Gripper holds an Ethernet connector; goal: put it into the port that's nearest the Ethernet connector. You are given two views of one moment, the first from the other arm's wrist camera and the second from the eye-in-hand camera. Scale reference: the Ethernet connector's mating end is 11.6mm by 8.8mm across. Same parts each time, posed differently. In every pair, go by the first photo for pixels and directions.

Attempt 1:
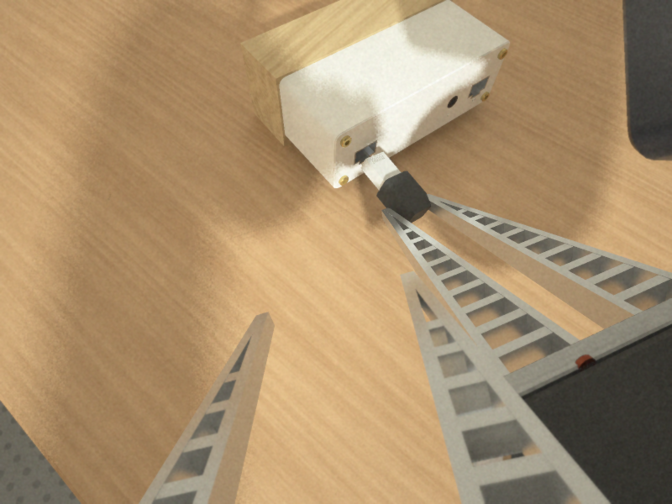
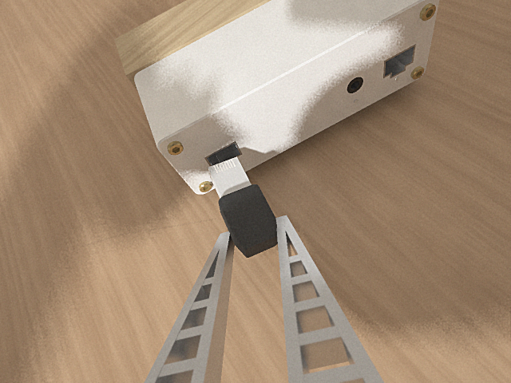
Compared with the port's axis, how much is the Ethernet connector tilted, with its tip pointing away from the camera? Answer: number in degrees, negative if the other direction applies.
-6.8
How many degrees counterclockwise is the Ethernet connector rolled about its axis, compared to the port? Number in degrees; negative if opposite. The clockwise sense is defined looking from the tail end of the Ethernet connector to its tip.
-13.9
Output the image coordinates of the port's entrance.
(365, 152)
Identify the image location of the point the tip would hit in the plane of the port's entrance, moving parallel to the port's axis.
(362, 150)
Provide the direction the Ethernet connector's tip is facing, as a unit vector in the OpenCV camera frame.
[-0.58, -0.77, 0.24]
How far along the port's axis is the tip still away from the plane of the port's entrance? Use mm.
6.8 mm

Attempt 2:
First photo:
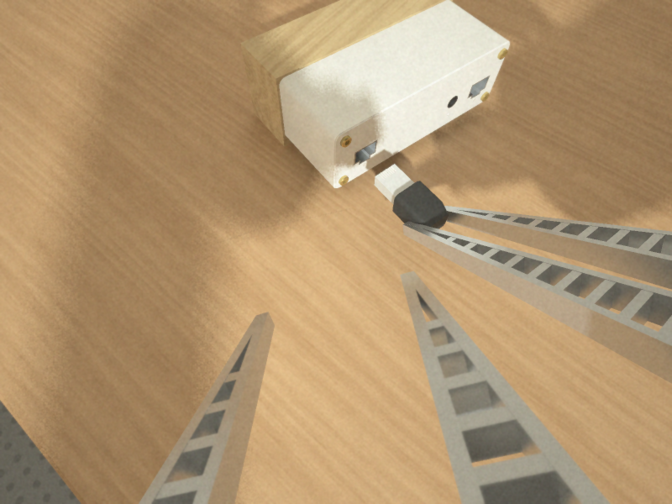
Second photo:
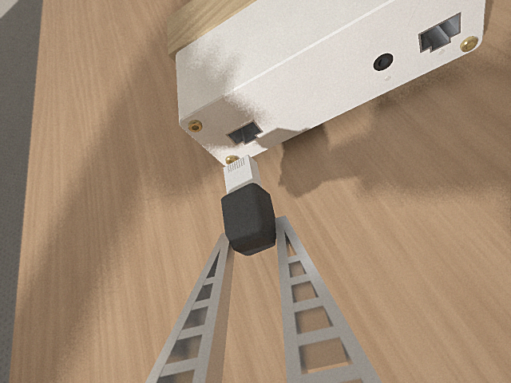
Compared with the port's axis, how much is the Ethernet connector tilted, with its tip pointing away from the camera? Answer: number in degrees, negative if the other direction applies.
0.0
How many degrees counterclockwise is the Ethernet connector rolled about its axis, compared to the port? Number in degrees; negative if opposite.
3.3
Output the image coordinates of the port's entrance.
(365, 152)
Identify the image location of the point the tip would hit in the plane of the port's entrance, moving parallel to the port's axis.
(360, 151)
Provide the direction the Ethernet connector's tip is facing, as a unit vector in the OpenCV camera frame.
[-0.60, -0.71, 0.37]
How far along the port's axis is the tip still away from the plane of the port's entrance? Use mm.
17.3 mm

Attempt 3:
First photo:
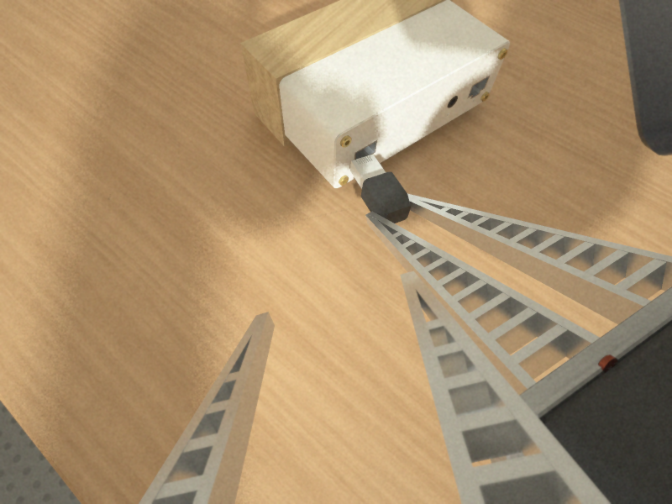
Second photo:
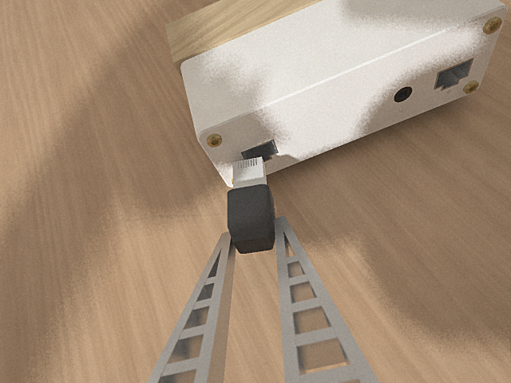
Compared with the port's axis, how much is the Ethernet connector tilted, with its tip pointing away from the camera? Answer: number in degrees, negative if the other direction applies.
8.6
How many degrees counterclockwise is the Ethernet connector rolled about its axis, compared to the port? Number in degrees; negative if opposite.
-3.5
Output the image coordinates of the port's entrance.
(365, 152)
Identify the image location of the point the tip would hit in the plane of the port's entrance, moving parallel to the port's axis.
(356, 157)
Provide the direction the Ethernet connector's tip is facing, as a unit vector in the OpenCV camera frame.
[-0.43, -0.78, 0.47]
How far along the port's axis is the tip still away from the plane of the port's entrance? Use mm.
3.7 mm

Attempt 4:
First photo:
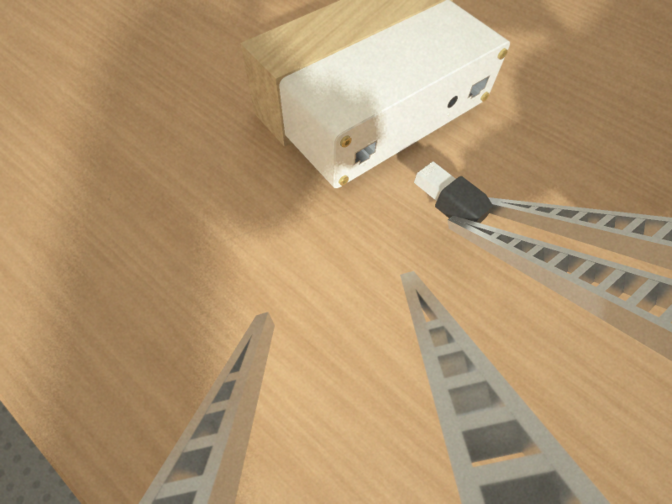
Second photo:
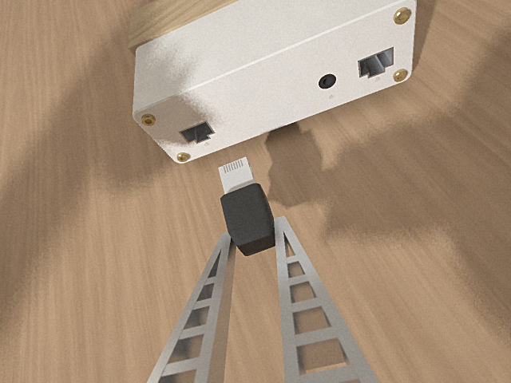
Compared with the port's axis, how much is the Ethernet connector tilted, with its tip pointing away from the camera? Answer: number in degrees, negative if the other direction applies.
-3.3
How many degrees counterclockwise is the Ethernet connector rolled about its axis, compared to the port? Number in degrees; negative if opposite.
-3.8
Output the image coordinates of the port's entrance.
(365, 152)
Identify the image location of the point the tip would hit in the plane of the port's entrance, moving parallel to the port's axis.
(388, 139)
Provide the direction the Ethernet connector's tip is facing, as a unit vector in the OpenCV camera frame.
[-0.68, -0.65, 0.34]
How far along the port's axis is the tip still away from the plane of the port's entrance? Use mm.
25.5 mm
